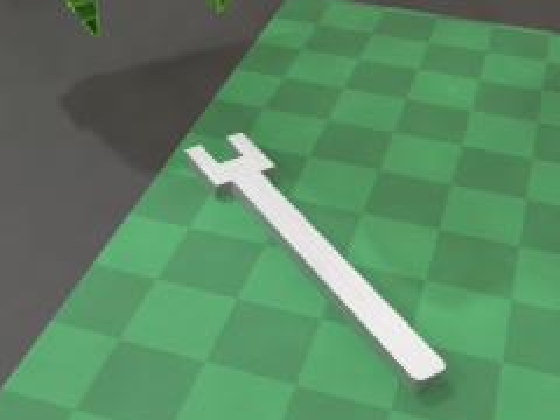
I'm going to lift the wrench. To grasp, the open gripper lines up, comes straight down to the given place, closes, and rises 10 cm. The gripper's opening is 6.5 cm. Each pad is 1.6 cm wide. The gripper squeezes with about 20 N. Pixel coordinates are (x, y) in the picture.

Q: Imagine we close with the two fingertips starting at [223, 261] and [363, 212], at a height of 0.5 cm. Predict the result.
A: It's held firmly, and lifts cleanly.
